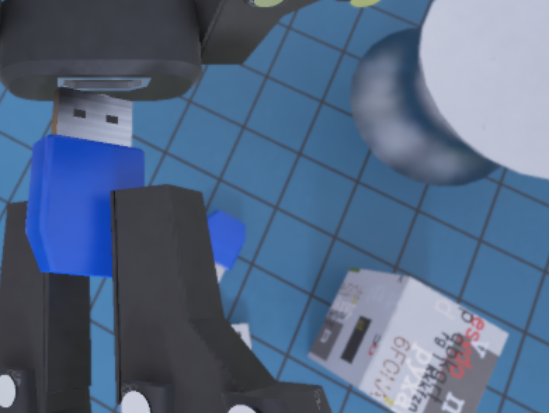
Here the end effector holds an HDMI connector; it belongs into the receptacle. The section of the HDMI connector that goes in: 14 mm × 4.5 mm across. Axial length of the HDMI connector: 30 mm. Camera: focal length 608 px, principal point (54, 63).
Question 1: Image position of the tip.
(91, 96)
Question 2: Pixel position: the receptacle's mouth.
(102, 84)
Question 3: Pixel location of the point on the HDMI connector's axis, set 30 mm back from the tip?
(82, 274)
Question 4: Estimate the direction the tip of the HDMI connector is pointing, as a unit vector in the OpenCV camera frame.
[0.07, -0.93, 0.36]
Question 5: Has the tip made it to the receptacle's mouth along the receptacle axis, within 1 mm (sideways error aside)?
no
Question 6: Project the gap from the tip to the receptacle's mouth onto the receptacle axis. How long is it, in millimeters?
3.4 mm
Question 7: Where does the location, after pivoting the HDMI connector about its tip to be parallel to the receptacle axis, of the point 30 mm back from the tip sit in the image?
(95, 275)
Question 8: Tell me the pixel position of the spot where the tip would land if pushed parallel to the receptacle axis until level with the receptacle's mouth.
(91, 78)
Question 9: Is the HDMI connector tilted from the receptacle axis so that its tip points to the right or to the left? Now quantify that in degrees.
right, 4 deg
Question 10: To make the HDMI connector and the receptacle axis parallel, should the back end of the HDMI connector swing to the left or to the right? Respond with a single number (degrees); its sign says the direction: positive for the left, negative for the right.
-4
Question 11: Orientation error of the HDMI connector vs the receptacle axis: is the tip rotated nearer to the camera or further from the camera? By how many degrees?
further, 1 deg
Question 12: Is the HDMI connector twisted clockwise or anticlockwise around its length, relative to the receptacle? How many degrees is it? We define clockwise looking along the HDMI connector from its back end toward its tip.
clockwise, 22 deg
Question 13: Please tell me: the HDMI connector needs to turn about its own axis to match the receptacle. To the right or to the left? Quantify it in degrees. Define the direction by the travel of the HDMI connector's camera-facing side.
left, 22 deg
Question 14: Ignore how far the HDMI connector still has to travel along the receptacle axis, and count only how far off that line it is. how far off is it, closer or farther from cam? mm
closer, 3.6 mm
